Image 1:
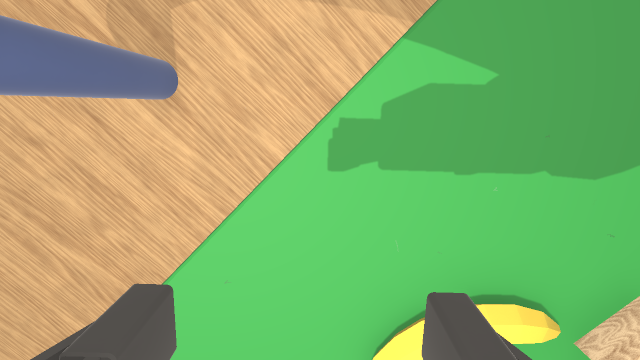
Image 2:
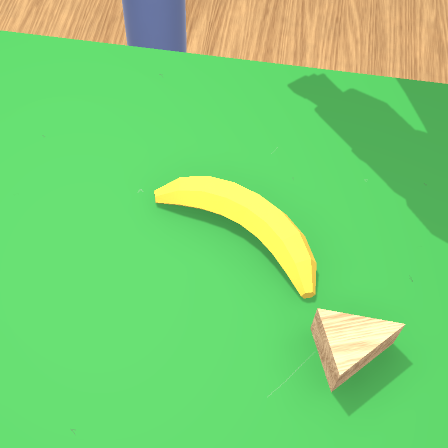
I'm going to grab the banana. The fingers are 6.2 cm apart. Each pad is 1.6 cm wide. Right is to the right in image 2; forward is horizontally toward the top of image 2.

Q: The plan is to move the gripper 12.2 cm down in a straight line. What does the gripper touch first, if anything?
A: Nothing
